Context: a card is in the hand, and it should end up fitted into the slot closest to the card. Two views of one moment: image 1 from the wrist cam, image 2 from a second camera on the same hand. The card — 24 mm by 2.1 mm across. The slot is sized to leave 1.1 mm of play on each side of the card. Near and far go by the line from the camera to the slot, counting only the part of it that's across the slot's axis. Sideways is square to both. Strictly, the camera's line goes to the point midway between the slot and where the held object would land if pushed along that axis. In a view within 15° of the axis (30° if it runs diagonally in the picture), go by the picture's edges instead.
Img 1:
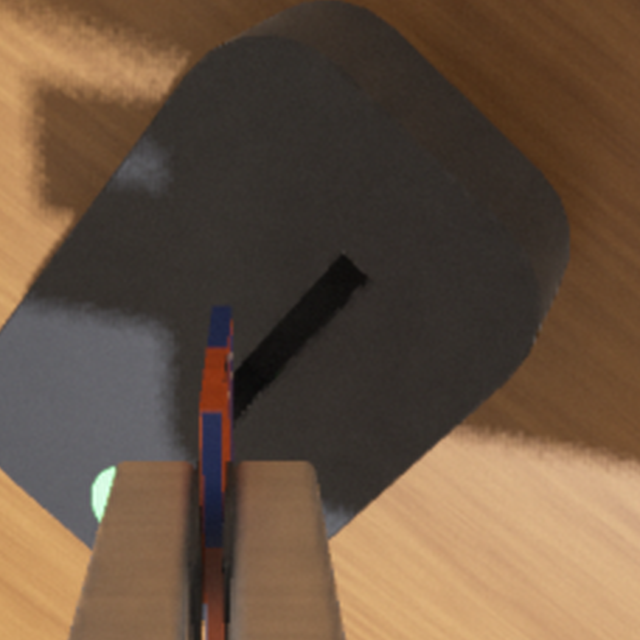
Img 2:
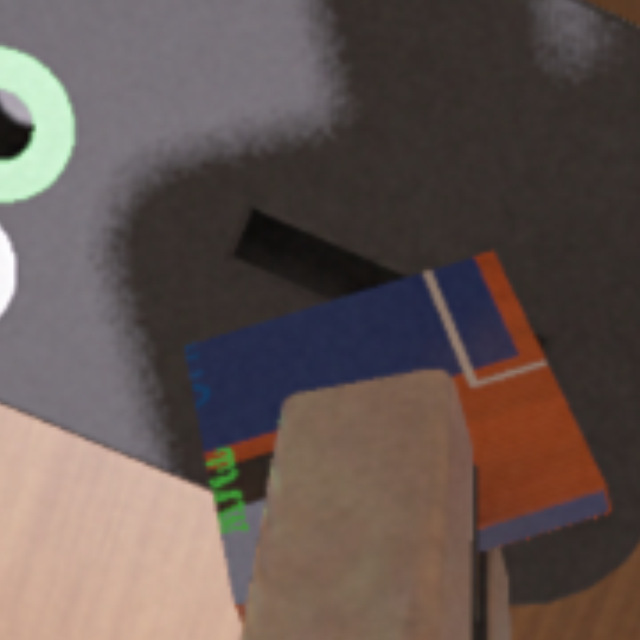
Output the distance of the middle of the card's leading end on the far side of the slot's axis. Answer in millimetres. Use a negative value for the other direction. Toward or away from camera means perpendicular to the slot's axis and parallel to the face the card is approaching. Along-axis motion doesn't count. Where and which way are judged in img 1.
4.1
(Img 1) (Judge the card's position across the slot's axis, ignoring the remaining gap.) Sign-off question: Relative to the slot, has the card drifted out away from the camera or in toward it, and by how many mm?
Out away from the camera, 4.1 mm
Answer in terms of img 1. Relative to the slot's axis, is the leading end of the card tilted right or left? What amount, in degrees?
left, 12°
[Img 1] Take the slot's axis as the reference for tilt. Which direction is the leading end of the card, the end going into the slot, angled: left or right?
left
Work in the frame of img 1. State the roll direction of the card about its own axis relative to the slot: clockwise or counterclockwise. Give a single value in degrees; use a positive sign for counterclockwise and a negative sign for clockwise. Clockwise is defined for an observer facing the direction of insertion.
40
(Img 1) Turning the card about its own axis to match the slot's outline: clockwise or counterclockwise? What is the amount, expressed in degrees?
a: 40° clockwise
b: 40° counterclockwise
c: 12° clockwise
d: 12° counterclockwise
a
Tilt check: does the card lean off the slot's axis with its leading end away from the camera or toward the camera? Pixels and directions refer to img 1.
away
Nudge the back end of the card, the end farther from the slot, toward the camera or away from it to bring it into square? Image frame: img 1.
Away from it
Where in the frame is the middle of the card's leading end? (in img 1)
[223, 409]
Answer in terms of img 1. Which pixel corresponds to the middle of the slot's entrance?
[284, 343]
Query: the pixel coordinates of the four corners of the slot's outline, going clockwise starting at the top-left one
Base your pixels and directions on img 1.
[341, 254], [369, 280], [234, 423], [208, 399]
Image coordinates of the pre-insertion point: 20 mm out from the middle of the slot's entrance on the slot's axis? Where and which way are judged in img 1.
[224, 414]
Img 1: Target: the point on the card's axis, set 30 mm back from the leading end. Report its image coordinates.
[214, 526]
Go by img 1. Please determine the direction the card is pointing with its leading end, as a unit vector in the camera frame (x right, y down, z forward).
[0.00, -0.46, 0.89]
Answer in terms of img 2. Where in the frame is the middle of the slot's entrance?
[391, 299]
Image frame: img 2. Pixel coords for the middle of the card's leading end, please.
[342, 309]
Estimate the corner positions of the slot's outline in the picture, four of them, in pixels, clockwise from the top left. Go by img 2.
[252, 208], [548, 340], [525, 387], [231, 257]
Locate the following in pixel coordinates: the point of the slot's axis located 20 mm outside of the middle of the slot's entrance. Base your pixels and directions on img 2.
[392, 354]
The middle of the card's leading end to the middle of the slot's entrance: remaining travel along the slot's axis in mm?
13.1 mm
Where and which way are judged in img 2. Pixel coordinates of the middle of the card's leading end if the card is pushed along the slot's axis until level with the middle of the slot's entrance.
[345, 276]
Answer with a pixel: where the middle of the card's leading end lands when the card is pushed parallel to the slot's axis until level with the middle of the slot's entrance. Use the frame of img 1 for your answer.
[262, 364]
